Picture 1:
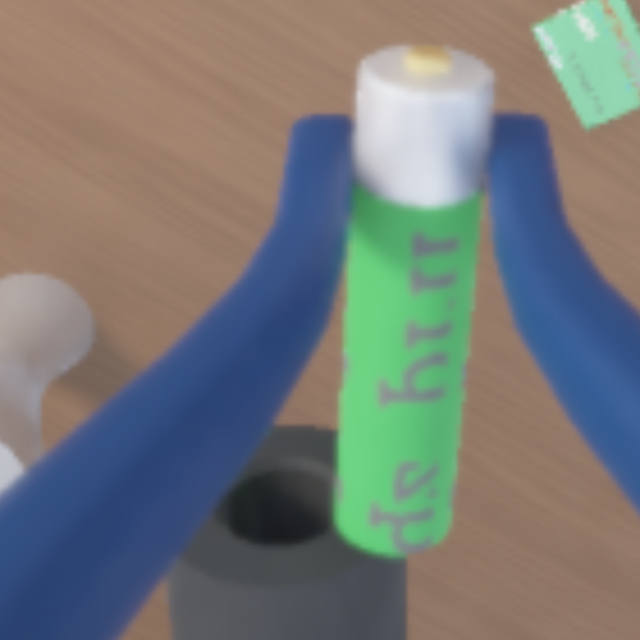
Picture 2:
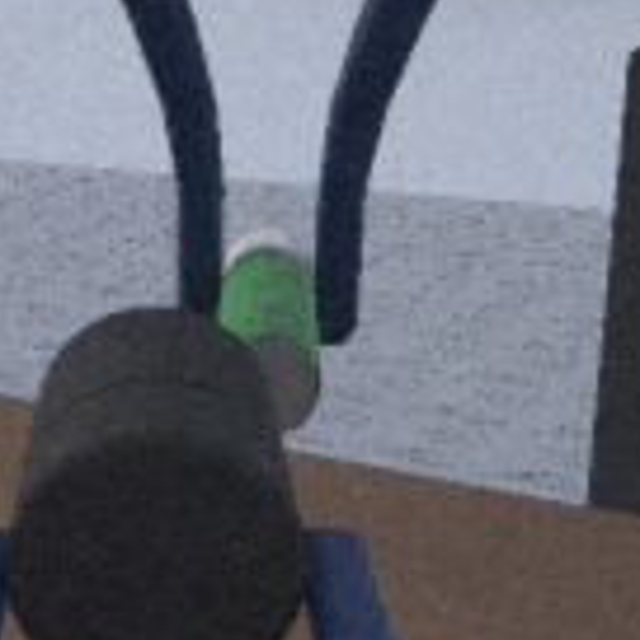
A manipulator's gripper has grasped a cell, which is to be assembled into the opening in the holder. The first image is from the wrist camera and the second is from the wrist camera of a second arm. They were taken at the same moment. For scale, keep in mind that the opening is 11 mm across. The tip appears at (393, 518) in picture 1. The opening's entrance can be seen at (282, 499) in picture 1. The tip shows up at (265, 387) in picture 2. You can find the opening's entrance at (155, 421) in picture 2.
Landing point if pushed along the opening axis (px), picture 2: (265, 389)

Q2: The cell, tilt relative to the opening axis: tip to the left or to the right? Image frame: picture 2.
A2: Left

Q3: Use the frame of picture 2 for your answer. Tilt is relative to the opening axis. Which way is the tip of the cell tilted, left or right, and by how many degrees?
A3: Left, 4 degrees
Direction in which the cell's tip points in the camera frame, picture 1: [-0.07, 0.89, 0.44]
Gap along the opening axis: 0.5 mm
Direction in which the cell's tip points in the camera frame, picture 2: [-0.08, 0.43, -0.90]
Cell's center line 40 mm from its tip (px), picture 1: (423, 115)
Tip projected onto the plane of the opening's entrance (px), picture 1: (393, 522)

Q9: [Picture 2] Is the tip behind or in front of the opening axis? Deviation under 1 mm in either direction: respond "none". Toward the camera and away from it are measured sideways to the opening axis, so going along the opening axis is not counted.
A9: In front

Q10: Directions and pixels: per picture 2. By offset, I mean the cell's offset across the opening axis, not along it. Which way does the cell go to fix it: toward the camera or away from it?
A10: Away from the camera, 2.1 mm.
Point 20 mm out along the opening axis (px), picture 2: (155, 356)

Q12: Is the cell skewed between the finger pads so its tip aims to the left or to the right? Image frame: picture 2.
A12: Left
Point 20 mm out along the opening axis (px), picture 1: (270, 317)
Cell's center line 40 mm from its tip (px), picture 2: (268, 278)
